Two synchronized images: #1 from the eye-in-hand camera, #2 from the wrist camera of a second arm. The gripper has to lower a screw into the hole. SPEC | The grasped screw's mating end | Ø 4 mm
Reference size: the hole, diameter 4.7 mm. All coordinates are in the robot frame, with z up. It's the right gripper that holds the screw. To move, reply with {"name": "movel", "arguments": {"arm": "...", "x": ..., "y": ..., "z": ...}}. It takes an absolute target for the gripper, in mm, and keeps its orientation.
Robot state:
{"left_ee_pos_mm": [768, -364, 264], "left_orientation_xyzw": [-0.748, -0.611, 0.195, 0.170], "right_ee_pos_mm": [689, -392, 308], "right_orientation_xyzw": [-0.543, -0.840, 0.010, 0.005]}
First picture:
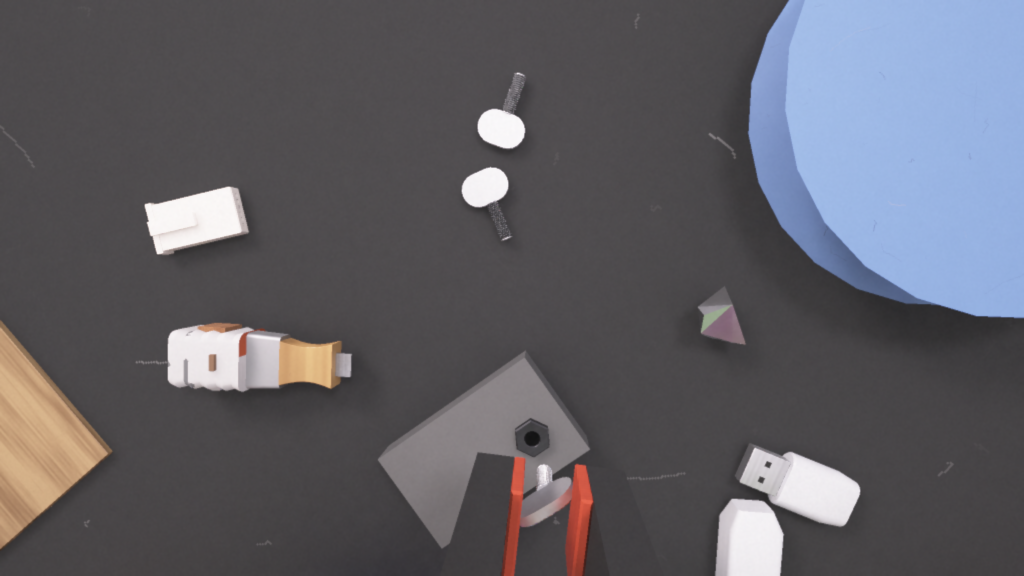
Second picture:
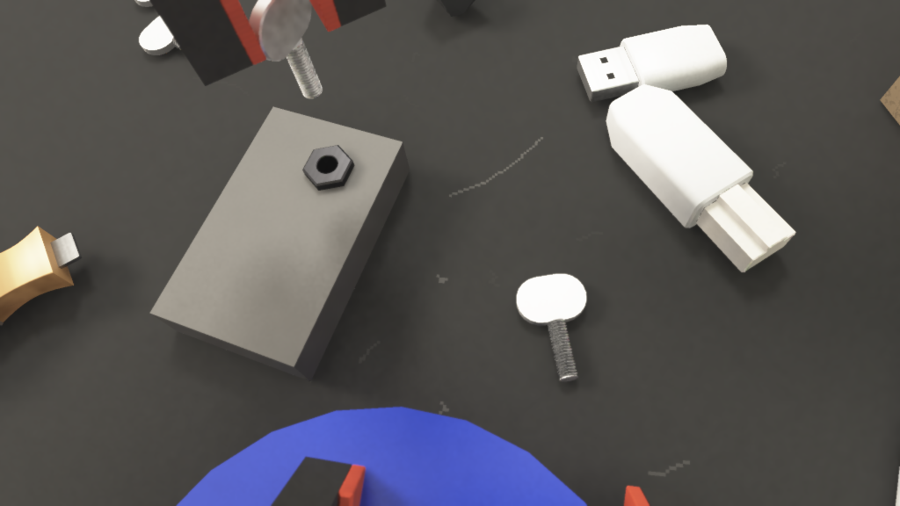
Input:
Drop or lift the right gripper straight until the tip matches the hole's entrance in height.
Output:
{"name": "movel", "arguments": {"arm": "right", "x": 689, "y": -392, "z": 285}}
